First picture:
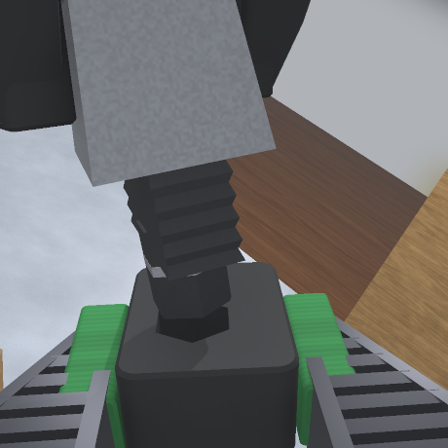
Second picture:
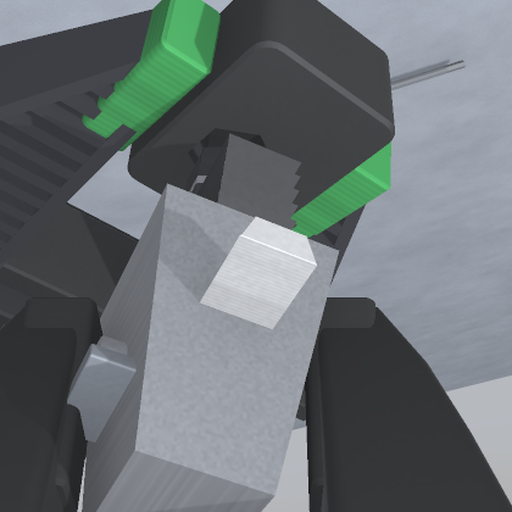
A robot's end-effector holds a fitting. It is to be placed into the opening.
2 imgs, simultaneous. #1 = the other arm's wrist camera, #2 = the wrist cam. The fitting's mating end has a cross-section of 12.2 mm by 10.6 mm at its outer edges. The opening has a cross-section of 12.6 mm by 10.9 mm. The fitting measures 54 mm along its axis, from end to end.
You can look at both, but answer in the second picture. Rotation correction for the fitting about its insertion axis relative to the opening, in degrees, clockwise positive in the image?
+17

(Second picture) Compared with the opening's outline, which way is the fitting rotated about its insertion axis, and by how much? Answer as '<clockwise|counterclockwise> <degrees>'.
counterclockwise 17

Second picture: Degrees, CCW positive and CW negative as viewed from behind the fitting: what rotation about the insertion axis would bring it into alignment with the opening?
-17°

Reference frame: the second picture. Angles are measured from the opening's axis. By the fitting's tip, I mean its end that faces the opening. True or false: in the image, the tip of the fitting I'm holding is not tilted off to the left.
True

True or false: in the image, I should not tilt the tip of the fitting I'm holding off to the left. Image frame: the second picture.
False

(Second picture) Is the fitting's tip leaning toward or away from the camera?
It's leaning away from the camera.

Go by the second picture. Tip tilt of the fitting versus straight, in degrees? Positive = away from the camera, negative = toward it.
+7°
